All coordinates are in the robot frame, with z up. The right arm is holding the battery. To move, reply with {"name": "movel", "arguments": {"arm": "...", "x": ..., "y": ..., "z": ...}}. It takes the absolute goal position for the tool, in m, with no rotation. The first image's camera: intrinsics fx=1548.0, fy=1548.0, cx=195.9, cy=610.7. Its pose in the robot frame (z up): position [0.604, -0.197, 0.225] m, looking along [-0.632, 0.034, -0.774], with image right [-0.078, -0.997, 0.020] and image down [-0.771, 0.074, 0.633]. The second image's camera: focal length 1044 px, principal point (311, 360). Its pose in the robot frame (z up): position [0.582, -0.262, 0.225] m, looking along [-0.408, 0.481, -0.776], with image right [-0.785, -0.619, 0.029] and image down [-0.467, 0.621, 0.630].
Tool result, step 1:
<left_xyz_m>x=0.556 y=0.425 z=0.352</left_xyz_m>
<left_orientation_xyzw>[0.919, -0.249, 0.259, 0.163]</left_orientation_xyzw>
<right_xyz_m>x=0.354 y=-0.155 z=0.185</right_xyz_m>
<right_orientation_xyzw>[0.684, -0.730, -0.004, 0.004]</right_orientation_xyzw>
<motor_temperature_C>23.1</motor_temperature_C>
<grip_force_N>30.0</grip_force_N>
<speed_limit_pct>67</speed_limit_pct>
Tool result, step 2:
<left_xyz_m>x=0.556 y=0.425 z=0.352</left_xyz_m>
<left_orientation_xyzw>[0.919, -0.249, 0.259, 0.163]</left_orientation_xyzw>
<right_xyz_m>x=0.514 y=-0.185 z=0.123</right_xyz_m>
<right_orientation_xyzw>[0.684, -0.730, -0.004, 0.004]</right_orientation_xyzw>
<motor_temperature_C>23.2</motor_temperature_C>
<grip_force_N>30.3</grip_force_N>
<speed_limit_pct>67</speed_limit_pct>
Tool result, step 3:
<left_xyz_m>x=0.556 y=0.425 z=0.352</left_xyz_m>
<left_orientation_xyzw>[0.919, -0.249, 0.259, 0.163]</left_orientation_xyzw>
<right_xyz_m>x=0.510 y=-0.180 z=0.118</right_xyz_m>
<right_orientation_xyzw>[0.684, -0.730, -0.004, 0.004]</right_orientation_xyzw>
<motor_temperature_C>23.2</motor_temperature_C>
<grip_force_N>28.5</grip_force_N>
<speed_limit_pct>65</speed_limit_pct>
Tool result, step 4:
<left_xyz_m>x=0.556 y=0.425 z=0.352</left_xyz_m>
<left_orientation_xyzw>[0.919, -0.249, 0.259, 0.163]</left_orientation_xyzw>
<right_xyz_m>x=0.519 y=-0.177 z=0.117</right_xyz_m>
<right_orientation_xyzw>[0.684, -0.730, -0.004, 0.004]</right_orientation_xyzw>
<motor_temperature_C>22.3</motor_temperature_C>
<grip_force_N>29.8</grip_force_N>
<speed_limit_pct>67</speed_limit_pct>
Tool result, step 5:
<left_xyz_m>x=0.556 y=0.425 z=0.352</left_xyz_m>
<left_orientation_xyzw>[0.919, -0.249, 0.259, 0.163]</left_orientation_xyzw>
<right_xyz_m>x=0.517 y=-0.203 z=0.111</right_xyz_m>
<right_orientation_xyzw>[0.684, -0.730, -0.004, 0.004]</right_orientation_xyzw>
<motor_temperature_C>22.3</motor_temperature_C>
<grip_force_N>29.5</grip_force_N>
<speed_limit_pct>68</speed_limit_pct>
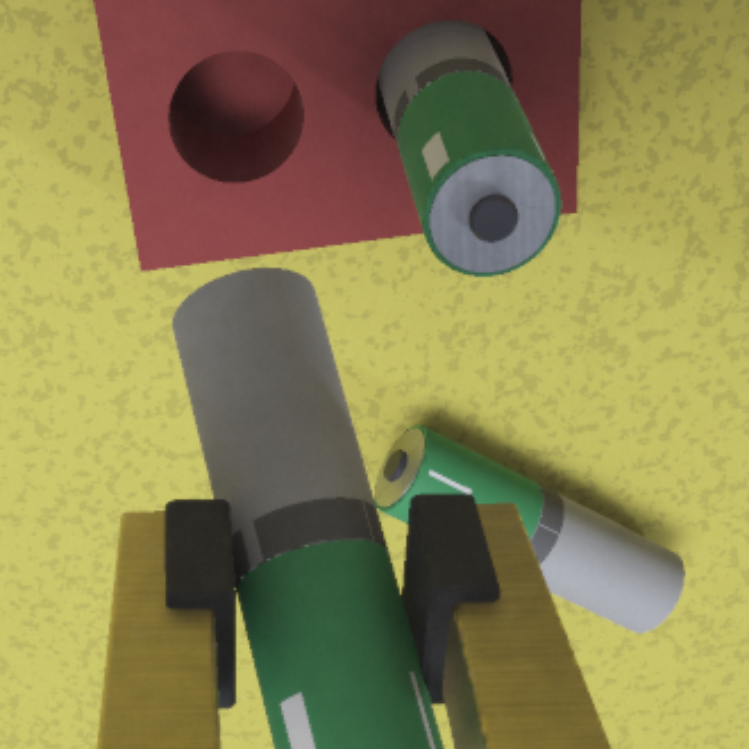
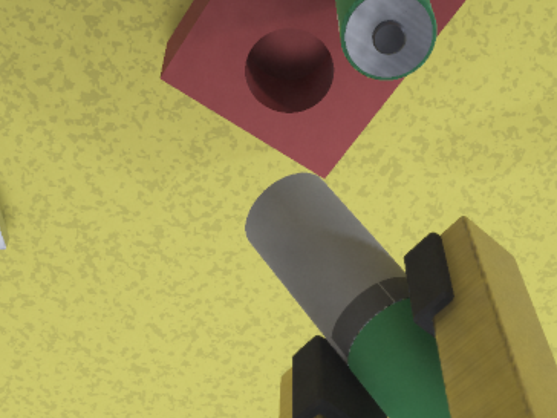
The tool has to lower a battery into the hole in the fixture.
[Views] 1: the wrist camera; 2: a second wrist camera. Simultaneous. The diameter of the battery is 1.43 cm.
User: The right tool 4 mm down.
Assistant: {"name": "movel", "arguments": {"arm": "right", "x": 0.517, "y": -0.203, "z": 0.107}}
